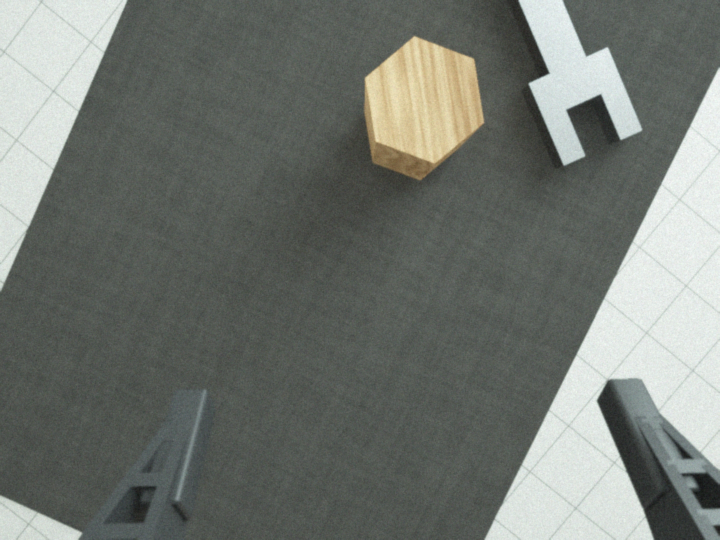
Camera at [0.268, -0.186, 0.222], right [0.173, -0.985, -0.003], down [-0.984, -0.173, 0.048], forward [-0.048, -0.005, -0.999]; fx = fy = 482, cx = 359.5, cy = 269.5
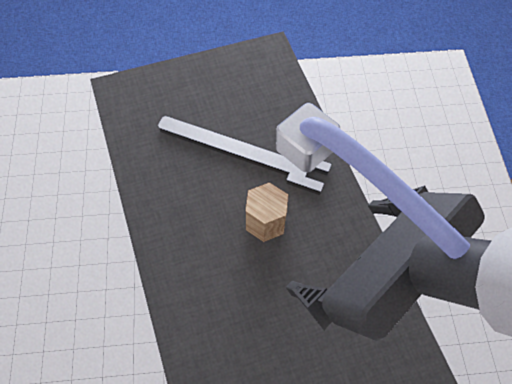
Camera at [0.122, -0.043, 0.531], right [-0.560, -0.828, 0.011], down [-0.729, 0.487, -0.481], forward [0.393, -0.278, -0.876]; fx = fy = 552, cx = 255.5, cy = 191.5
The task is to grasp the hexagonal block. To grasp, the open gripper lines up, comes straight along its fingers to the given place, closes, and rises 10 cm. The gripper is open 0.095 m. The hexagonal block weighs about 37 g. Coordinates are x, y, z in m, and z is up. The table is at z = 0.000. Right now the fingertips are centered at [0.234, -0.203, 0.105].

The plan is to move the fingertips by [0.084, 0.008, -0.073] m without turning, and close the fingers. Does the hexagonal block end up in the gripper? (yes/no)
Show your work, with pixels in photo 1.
Open fingertips: [285, 127] and [530, 120]
Their height above the table: 0.032 m
Way in: clear.
The fingers overlap it by 0.019 m from their tips.
Width at the pads: 0.039 m
Once gripped, the pads press on it head-on.
Weight: about 37 g
Center of mass: [417, 116]
The pads can hold that.
Answer: yes

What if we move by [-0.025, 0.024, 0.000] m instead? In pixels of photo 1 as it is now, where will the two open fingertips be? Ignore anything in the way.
[102, 480] and [486, 470]

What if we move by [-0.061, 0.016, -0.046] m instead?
[181, 520] and [455, 514]

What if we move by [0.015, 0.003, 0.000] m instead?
[211, 336] and [601, 326]
